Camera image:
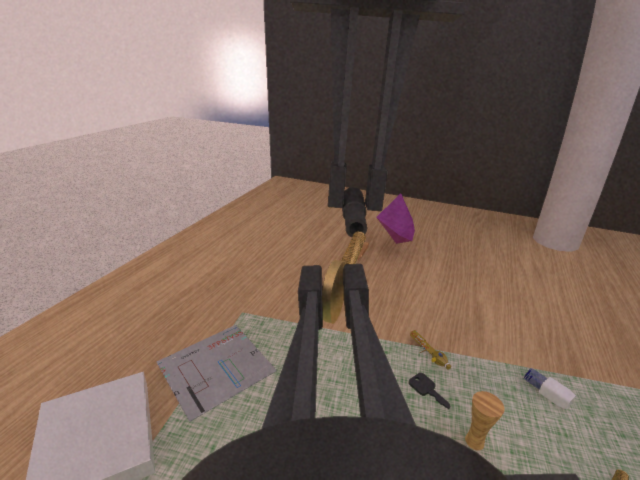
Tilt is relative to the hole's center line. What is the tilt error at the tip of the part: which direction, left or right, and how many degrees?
Right, 21°

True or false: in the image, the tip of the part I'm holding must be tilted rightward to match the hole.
False

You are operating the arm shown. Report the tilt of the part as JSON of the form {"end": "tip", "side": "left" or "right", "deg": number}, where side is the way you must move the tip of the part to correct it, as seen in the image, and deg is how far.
{"end": "tip", "side": "left", "deg": 21}

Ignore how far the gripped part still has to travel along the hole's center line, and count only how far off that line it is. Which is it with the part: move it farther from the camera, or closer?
Move it closer to the camera, 2.3 mm.

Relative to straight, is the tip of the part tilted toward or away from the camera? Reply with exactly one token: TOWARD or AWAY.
TOWARD

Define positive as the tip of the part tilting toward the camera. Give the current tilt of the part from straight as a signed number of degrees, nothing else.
12

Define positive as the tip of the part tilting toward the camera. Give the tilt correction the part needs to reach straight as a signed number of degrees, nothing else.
-12

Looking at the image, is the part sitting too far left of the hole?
No

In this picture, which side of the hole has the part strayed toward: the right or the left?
It has strayed toward the right.

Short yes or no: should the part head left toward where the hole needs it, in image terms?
Yes
